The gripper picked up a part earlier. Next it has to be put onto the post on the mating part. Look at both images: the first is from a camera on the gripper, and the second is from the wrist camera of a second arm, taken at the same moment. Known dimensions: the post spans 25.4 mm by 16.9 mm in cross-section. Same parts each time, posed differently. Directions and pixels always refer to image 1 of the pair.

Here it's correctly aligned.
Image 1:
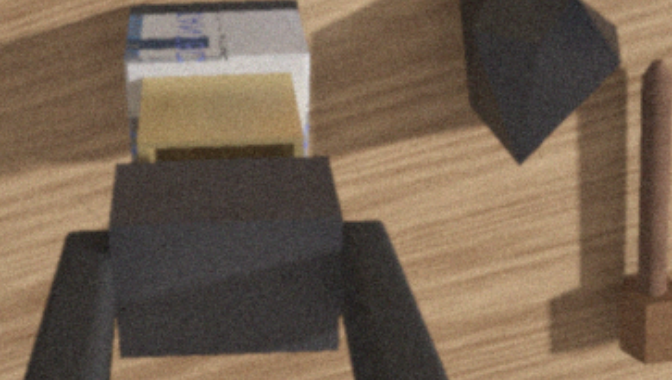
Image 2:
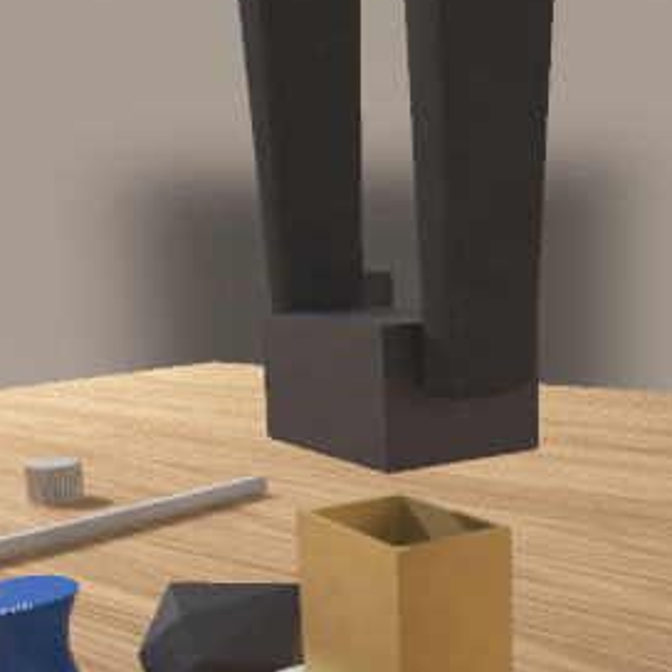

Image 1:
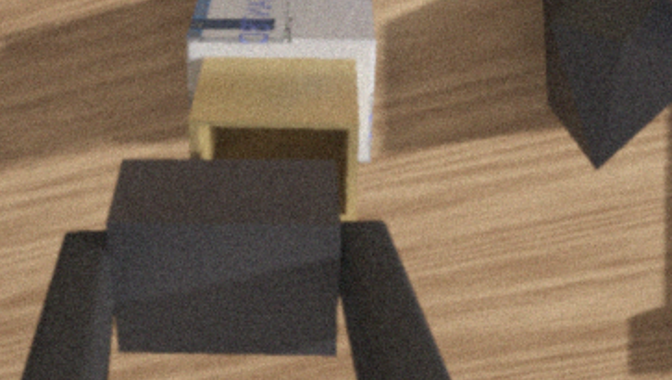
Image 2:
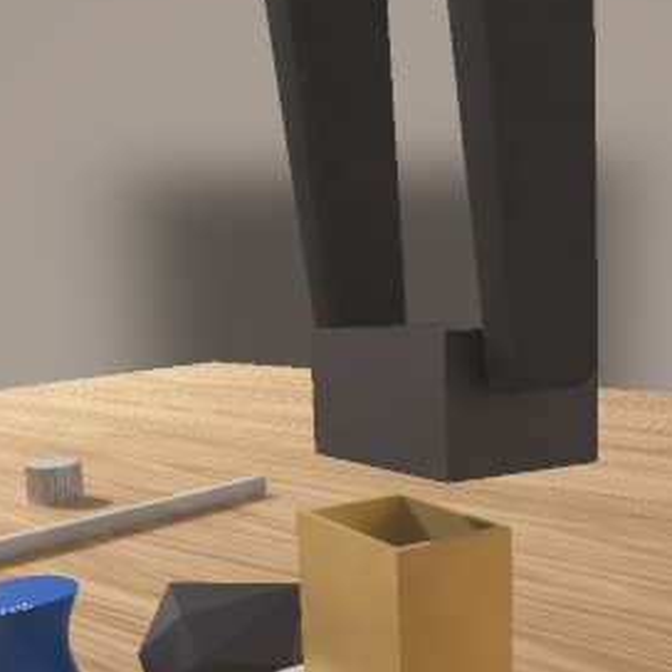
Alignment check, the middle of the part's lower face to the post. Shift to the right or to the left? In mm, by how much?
5 mm right
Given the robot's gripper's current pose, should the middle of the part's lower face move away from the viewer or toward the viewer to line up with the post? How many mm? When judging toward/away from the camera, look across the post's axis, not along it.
5 mm toward
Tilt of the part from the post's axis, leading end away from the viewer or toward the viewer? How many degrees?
1 degree toward
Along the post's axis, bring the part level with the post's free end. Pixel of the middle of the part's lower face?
x=234, y=192
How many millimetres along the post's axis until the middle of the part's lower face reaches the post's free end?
8 mm
